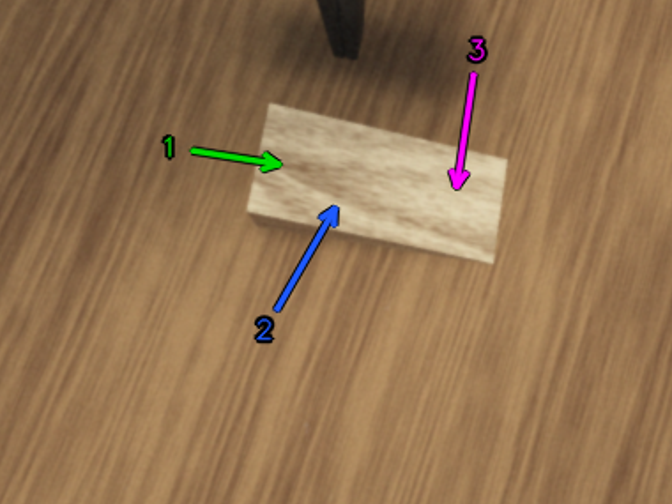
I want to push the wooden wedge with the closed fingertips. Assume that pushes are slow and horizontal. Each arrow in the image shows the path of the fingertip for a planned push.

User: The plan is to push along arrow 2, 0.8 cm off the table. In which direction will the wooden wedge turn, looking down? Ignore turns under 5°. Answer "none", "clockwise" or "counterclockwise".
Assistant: none
